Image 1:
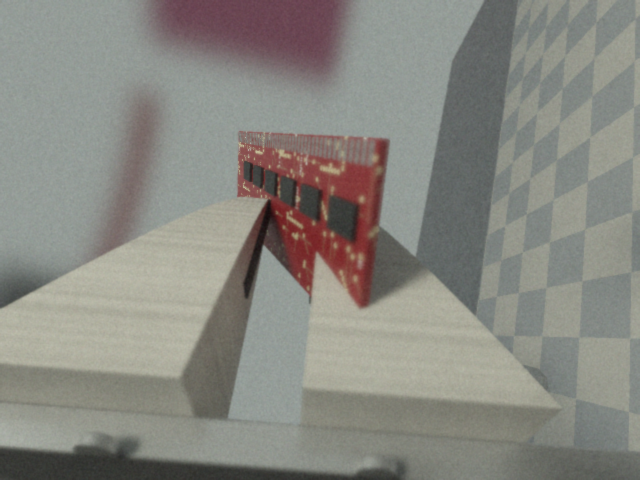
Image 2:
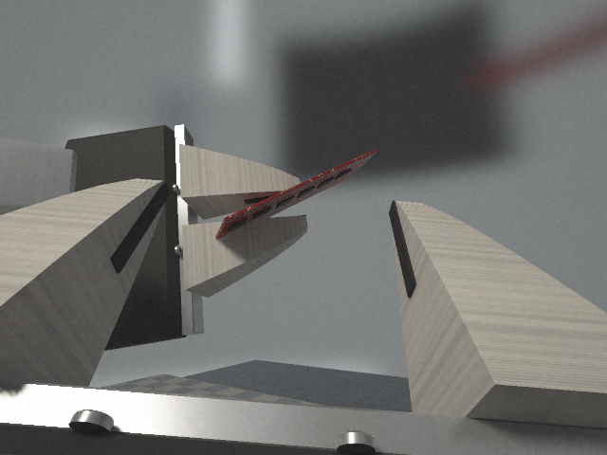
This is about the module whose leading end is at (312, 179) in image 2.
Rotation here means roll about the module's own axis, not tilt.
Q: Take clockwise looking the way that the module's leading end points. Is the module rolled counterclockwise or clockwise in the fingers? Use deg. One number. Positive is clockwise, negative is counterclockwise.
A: 25
